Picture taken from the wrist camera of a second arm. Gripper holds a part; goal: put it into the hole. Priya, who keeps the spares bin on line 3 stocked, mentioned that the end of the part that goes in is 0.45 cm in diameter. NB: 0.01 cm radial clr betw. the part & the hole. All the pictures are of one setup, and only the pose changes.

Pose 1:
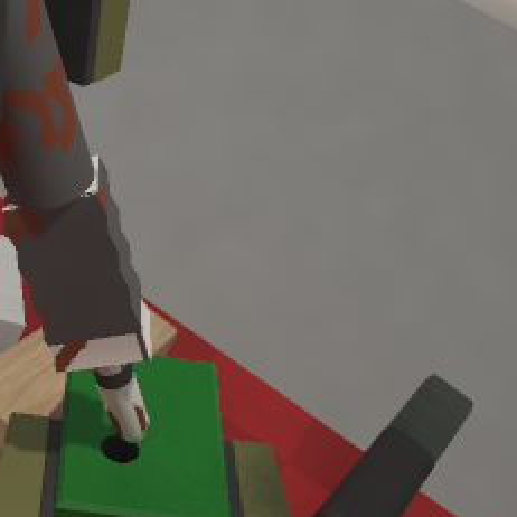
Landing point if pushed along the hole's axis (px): (131, 453)

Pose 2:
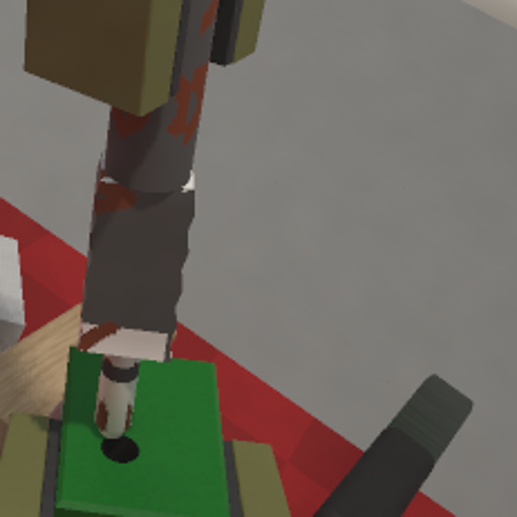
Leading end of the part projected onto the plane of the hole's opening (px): (111, 432)

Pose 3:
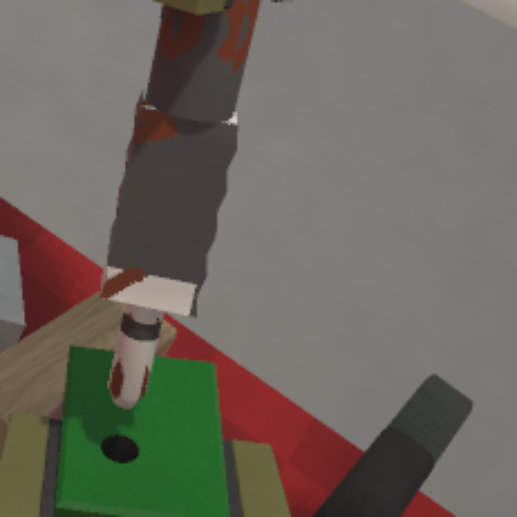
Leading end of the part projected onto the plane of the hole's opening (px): (116, 454)

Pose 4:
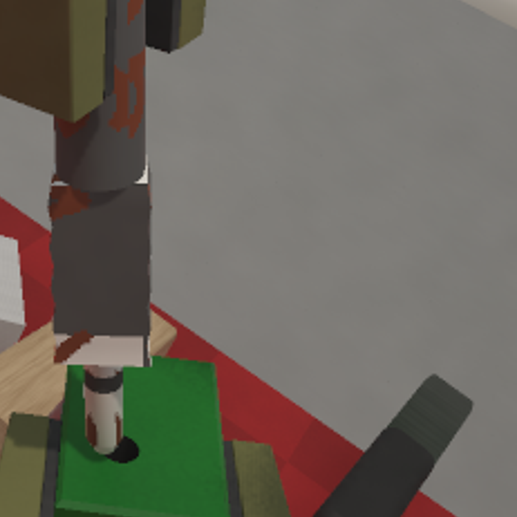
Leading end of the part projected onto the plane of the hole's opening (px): (103, 455)

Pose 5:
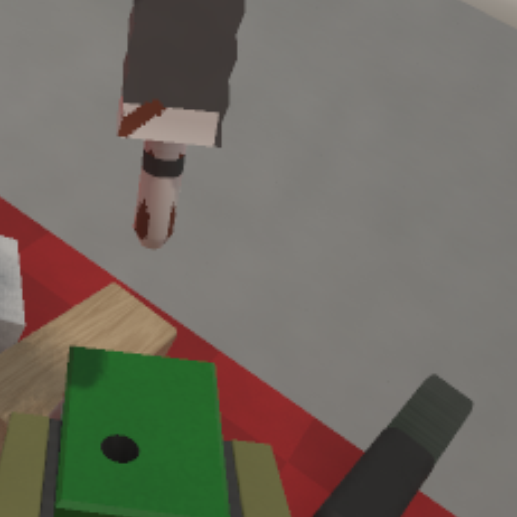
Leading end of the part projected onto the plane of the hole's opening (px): (123, 433)

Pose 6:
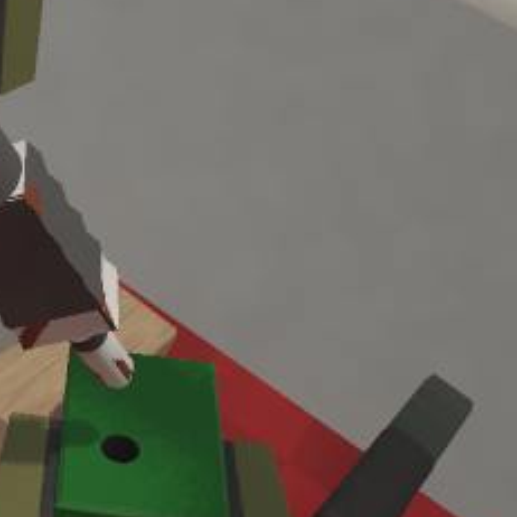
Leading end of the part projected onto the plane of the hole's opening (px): (109, 457)

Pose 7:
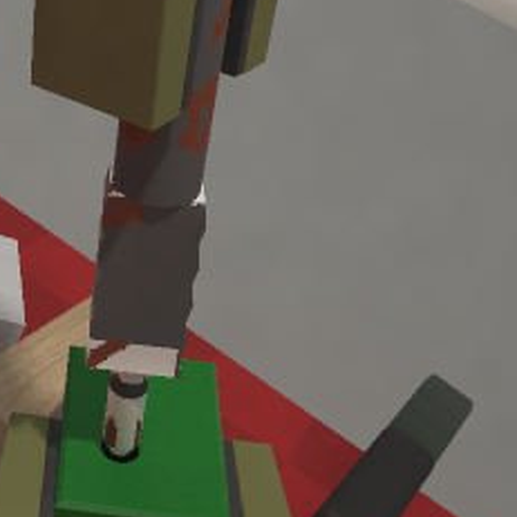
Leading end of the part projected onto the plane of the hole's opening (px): (119, 448)
